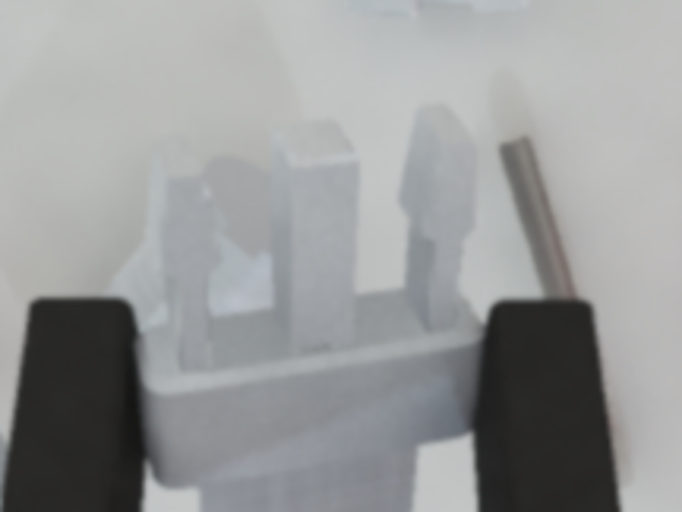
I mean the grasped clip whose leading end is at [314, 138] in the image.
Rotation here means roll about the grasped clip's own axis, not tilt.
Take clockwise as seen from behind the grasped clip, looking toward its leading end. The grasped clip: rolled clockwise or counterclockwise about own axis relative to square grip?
clockwise
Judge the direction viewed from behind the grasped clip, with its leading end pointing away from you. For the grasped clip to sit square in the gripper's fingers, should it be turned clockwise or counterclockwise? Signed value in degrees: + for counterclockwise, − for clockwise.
15
